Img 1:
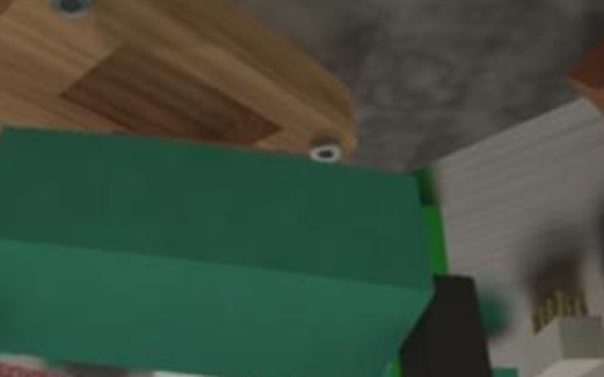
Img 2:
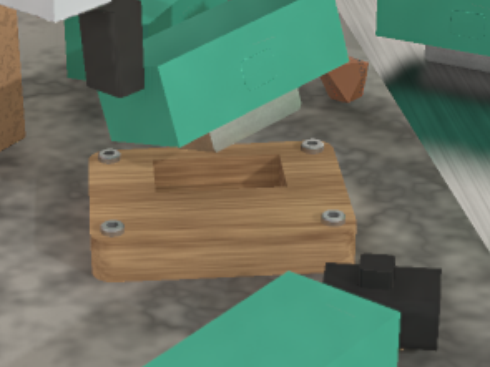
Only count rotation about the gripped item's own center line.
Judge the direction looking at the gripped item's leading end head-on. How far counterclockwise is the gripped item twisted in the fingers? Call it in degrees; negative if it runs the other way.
5
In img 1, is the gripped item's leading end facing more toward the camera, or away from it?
away
